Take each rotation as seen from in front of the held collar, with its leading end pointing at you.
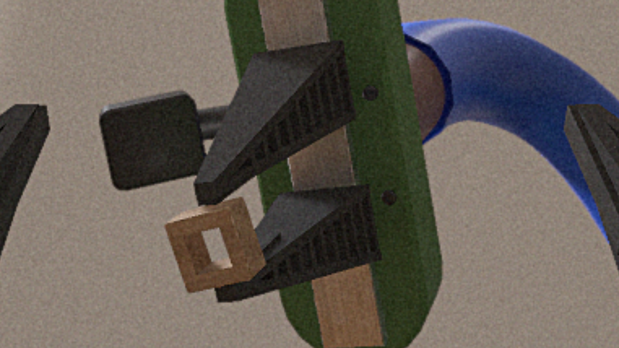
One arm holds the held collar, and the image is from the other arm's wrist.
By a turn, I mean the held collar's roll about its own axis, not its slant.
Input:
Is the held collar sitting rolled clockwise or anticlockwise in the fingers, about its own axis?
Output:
anticlockwise
